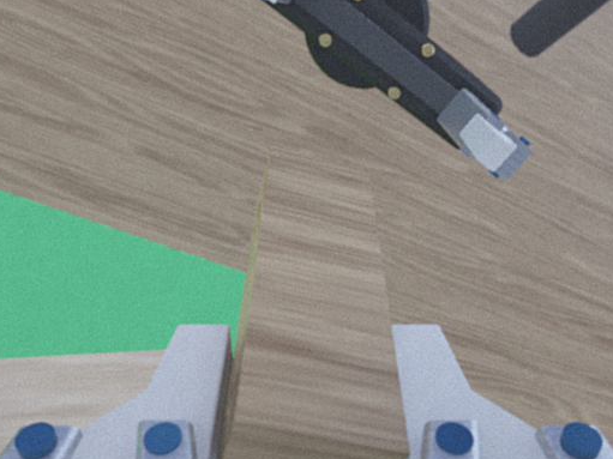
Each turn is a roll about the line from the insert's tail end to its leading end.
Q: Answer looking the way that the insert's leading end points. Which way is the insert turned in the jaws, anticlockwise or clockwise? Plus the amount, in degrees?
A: clockwise, 15.5°
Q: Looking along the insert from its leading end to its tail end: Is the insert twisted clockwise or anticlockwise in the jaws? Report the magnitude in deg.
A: anticlockwise, 15.5°
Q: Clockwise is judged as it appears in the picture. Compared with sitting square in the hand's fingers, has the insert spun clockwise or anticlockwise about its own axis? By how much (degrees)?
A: clockwise, 15.5°
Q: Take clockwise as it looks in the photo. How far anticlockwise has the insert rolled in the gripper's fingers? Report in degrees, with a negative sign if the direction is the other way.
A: -15.5
